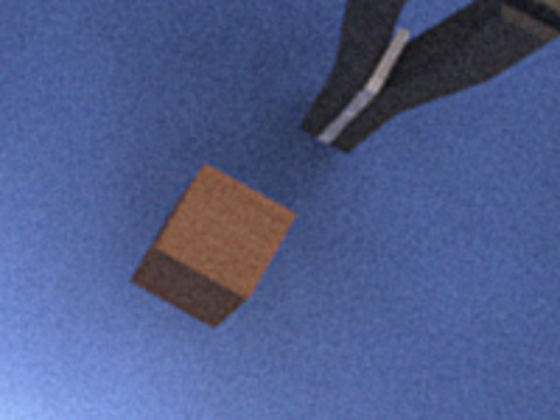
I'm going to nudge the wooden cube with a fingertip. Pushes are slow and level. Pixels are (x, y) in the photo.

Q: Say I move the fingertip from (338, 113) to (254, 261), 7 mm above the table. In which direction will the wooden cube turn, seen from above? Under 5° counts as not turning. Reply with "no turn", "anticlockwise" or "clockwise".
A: clockwise
